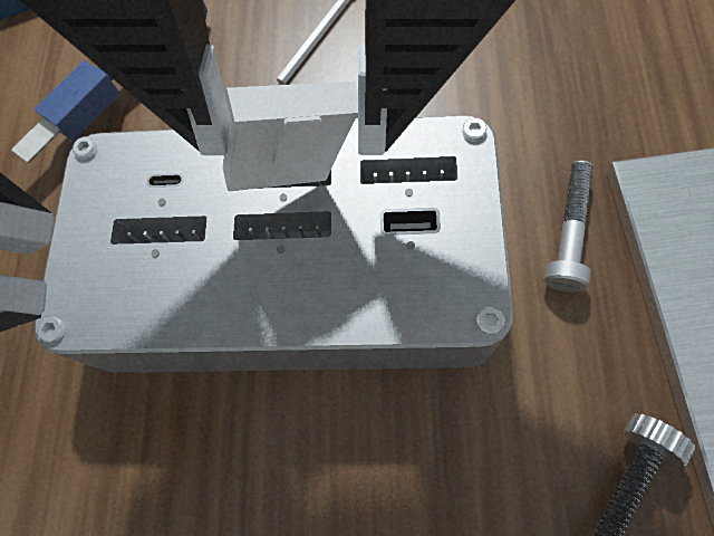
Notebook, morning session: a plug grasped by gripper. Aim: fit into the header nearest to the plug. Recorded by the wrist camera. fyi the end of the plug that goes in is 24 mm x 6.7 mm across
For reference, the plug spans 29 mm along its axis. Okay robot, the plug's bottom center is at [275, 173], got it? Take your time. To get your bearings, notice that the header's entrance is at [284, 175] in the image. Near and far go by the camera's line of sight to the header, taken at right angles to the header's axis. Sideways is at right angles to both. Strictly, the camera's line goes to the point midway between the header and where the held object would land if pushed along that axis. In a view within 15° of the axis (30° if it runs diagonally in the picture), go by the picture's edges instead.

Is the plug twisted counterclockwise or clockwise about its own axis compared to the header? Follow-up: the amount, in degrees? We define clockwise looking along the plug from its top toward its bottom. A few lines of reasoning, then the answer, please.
Across its bottom, its midline runs from [224, 179] to [323, 168]
Matched to the header, that would run from [223, 166] to [325, 180]
So it's rolled about 16° counterclockwise
So: 16 degrees counterclockwise
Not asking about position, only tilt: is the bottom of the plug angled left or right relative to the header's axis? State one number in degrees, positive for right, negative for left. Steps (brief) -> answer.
Bottom at [275, 173]
20 mm back along its center line: [289, 127]
If it were straight, that would be at [254, 125]
The difference has a component of 32.3 px right
At about 4.91 px/mm, that's 32.3 / 4.91 = 6.6 mm
Its top leans asin(6.6 / 20) = 19° that way, so its bottom points left
So: -19
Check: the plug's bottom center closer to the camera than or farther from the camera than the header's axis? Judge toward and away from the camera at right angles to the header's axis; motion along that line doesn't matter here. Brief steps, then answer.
Bottom at [275, 173], header at [284, 175]
Gap along the axis ≈ 8.6 mm
Pushed straight in, it lands at [283, 190]
Its miss has a component of 13.8 px closer to the camera
Scale that way ≈ 3.47 px/mm
Offset = 13.8 / 3.47 = 4.0 mm
So: closer
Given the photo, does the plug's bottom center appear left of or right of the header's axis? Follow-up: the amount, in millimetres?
1.9 mm left
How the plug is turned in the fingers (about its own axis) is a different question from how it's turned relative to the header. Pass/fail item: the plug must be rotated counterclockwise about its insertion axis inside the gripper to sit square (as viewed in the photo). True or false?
False
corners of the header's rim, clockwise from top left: [238, 165], [332, 161], [331, 185], [236, 189]
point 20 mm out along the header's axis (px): [266, 130]
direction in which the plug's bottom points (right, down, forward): [-0.28, 0.33, 0.90]
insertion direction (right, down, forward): [0.08, 0.34, 0.94]
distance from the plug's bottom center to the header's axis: 4.4 mm
